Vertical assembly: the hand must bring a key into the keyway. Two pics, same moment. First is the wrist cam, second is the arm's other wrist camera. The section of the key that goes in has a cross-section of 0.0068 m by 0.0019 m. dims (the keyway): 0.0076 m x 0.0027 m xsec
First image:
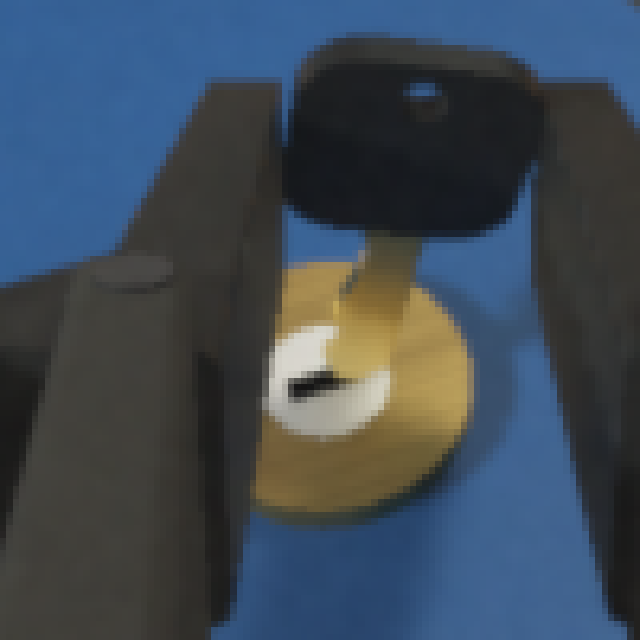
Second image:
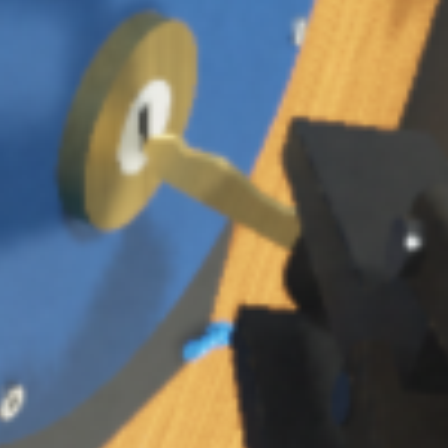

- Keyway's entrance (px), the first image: [324, 380]
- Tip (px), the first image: [349, 371]
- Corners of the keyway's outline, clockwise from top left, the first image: [284, 380], [357, 359], [365, 380], [292, 403]
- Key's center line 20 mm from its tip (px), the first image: [383, 244]
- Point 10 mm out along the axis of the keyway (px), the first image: [317, 326]
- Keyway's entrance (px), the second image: [144, 127]
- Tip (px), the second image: [148, 142]
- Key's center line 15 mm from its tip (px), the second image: [247, 198]
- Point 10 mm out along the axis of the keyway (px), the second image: [213, 153]
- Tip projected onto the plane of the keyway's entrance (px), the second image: [145, 141]
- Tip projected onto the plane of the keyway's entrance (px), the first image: [349, 373]

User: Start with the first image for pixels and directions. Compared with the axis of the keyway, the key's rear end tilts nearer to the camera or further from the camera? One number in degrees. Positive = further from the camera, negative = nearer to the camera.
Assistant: 3

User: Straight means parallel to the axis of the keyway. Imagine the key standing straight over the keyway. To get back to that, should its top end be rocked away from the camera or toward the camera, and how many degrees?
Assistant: Toward the camera, 3 degrees.

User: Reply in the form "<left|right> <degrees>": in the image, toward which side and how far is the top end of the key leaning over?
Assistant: right 12

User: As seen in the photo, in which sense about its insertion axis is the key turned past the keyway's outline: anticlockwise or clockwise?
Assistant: clockwise

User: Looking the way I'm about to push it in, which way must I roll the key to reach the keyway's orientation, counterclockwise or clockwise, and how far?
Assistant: Counterclockwise, 19°.

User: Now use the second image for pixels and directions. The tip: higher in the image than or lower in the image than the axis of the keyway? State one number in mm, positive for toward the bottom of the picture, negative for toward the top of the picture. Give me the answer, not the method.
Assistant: 1.7
